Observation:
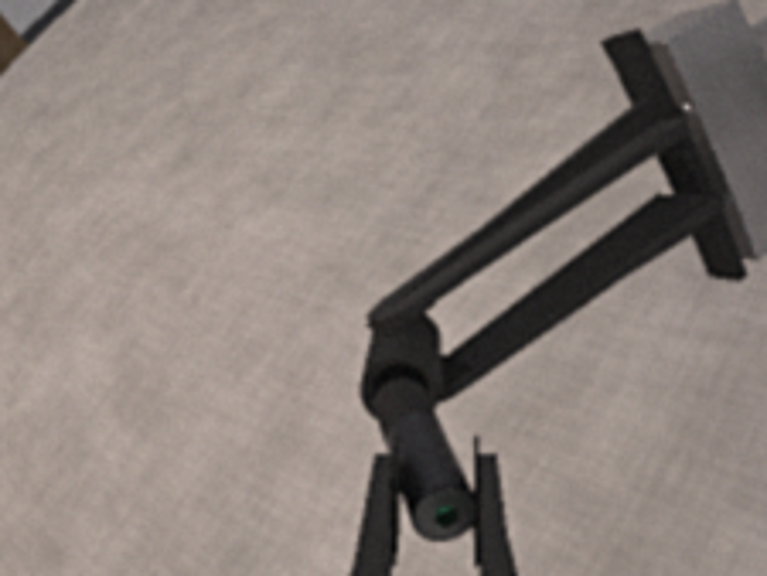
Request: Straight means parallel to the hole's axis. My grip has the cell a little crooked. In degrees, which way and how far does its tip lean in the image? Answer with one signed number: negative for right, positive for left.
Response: 13°
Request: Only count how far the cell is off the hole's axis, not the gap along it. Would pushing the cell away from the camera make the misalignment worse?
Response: No
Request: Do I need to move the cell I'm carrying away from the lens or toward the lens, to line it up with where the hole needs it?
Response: I need to move it away from the lens.
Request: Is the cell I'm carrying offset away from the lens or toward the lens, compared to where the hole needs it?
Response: It's offset toward the lens.
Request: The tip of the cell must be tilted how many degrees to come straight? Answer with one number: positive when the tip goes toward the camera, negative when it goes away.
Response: +2°
